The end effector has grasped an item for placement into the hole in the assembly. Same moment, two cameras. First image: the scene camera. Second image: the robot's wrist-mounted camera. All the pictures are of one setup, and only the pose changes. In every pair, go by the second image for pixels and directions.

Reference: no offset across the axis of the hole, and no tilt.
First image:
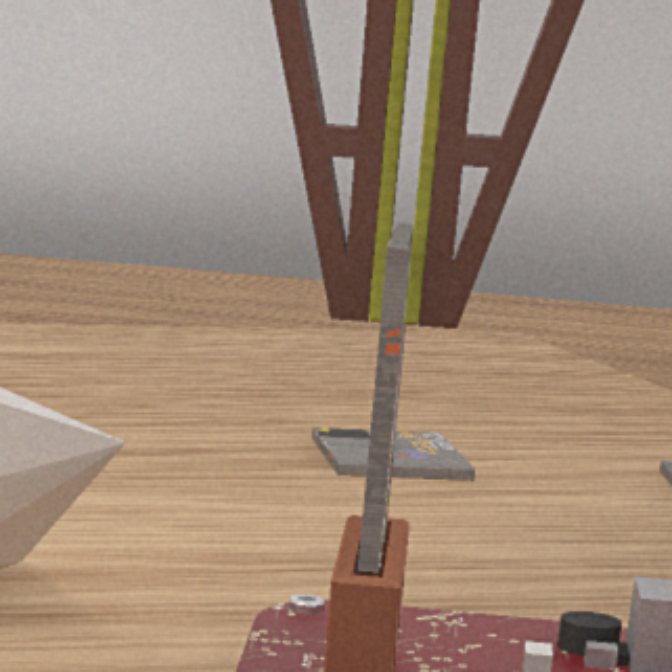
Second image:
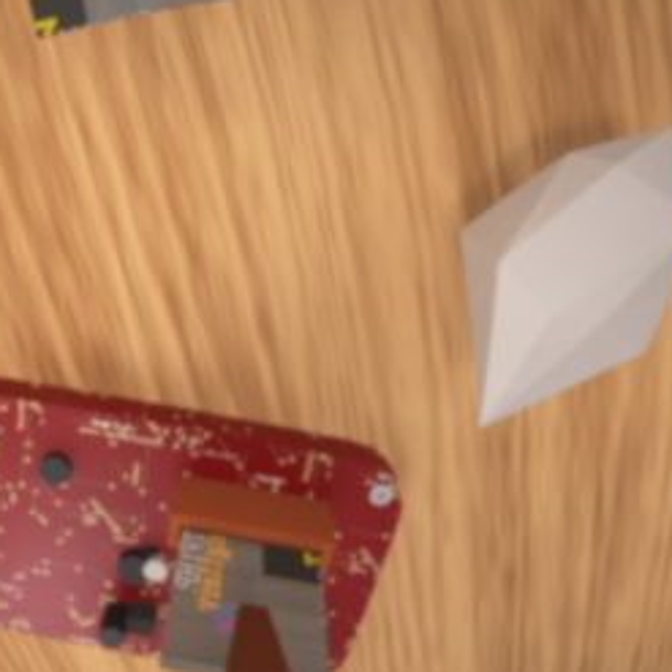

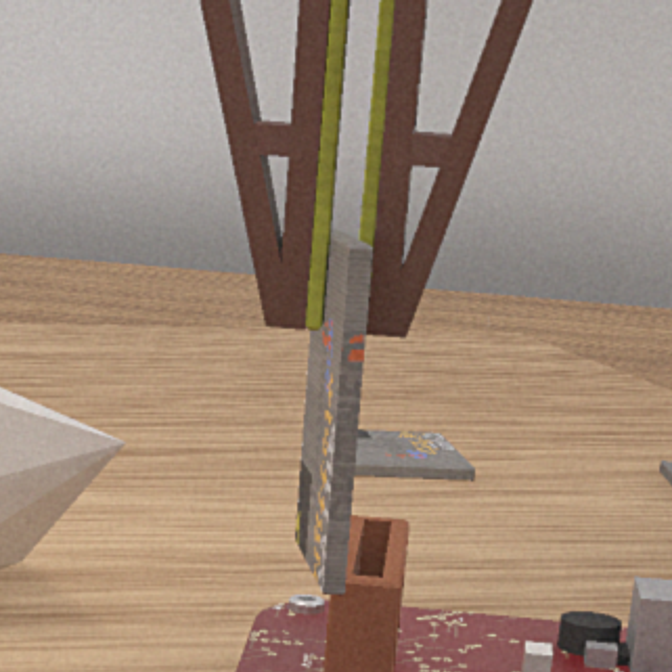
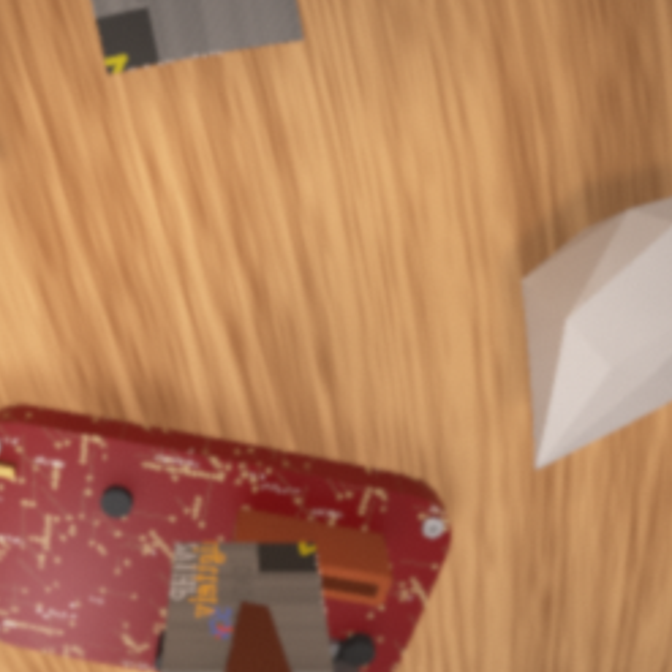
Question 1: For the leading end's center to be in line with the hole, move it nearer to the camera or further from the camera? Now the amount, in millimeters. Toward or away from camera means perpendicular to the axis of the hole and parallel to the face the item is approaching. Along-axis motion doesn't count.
7.9 mm further
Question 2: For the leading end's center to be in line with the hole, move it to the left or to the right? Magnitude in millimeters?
11.6 mm right
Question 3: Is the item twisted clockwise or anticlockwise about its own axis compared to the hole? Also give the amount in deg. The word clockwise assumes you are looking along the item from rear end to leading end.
11° anticlockwise

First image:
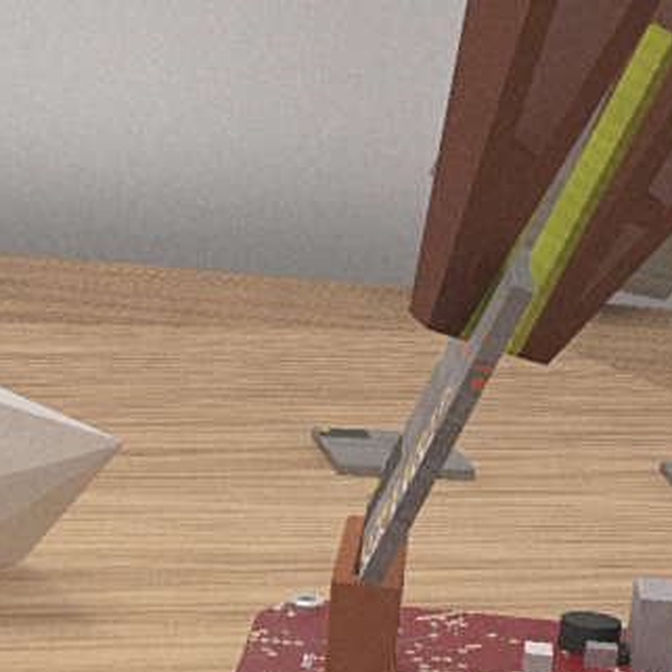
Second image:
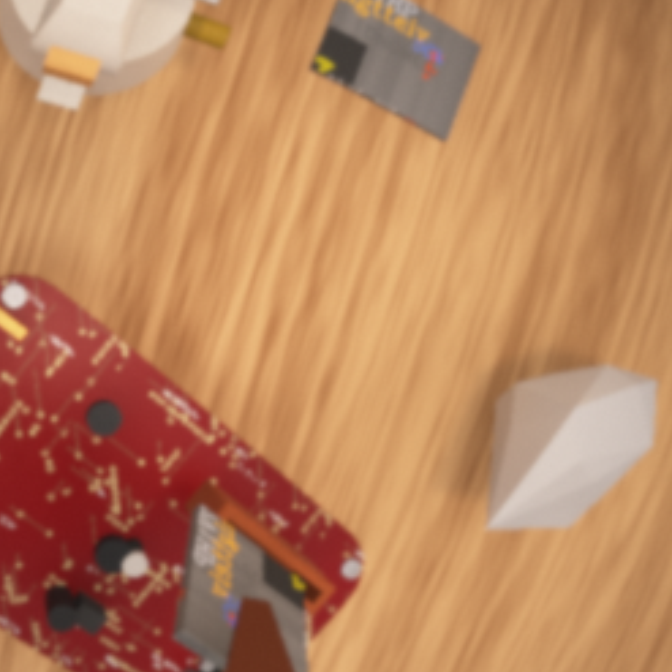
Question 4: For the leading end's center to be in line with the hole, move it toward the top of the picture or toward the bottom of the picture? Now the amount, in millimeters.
4.4 mm down
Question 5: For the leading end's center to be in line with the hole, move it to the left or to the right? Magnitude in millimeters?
5.1 mm right
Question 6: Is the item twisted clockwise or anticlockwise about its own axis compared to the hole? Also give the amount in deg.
3° anticlockwise

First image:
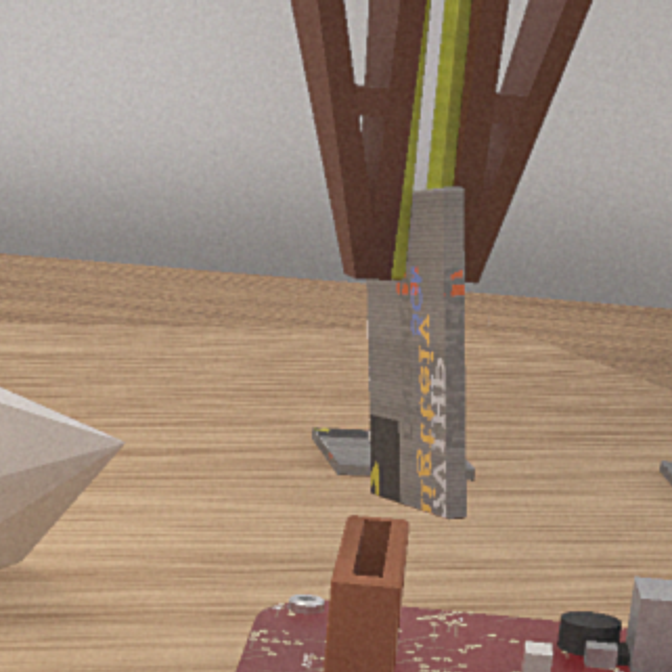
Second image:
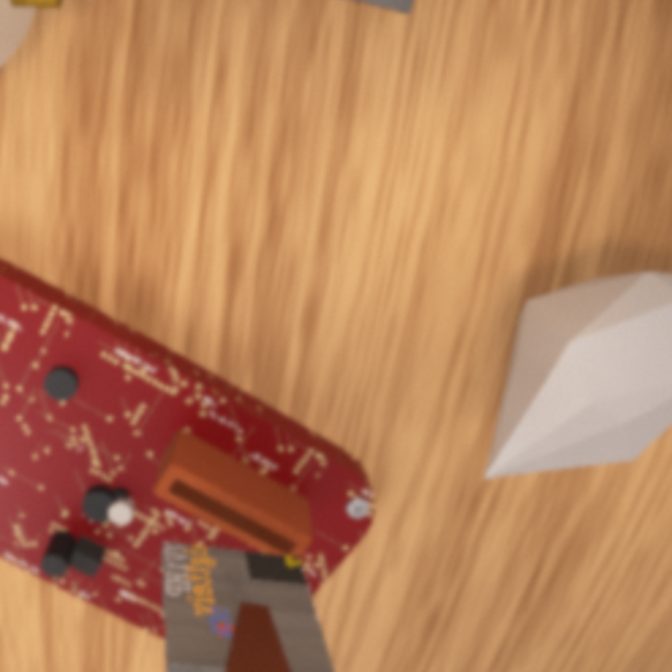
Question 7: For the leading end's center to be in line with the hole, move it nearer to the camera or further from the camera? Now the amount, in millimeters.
4.7 mm nearer
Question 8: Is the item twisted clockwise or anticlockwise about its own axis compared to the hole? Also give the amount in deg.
21° anticlockwise

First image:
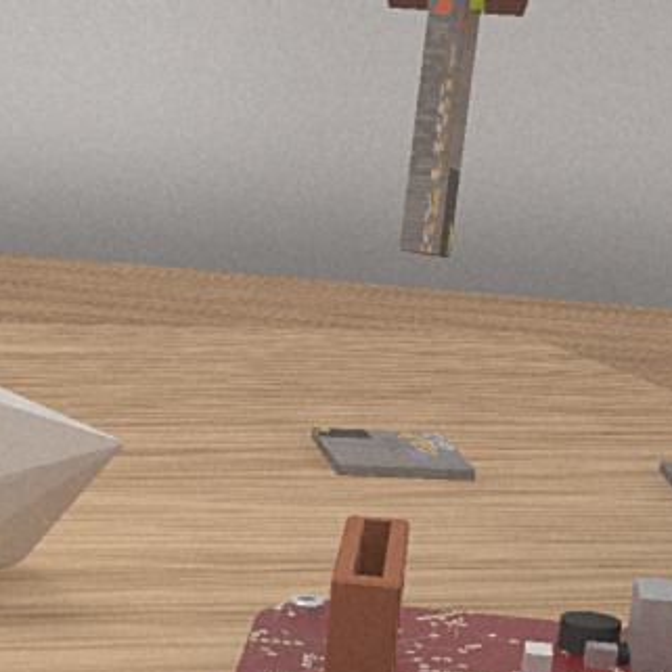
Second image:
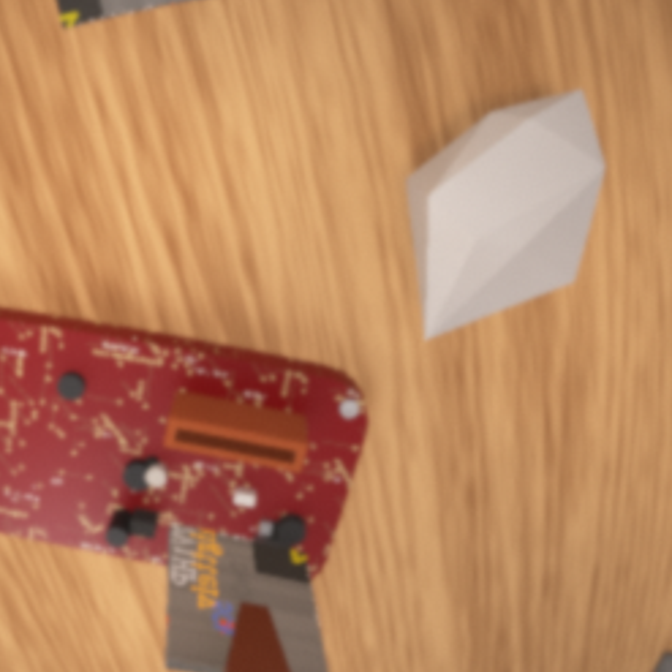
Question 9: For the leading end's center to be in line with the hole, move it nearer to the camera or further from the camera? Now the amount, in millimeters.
2.7 mm nearer
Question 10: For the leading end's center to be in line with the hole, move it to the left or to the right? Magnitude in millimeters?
2.2 mm left
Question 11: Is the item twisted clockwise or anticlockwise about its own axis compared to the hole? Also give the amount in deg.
7° clockwise

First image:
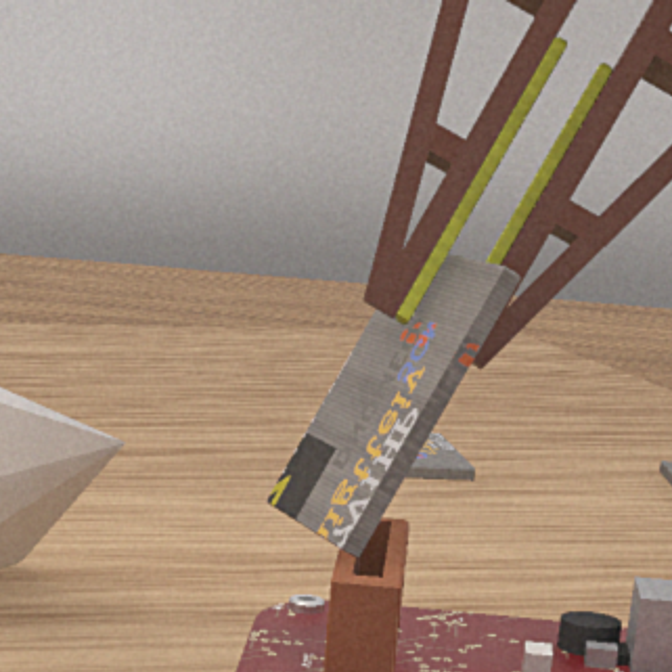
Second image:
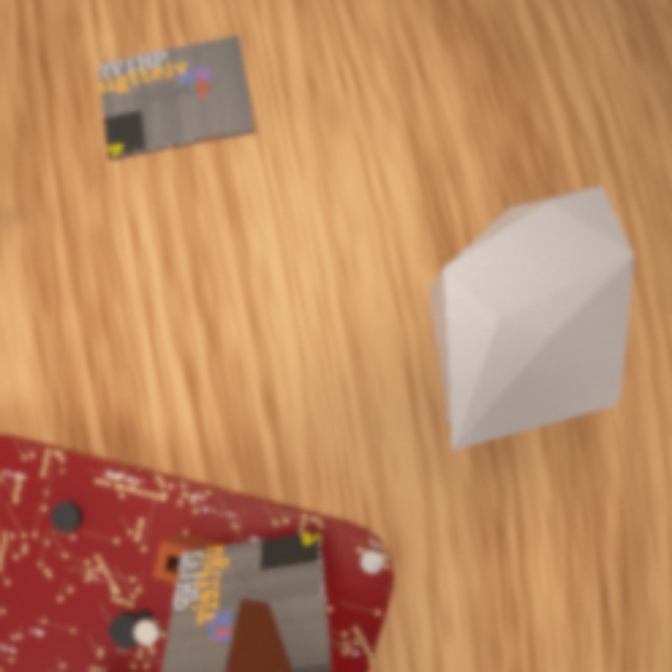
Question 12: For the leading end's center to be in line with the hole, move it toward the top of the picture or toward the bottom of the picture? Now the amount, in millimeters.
6.4 mm down
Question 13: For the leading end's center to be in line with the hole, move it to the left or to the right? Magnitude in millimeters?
3.0 mm left
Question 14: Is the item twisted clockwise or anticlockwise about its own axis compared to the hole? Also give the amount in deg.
23° anticlockwise
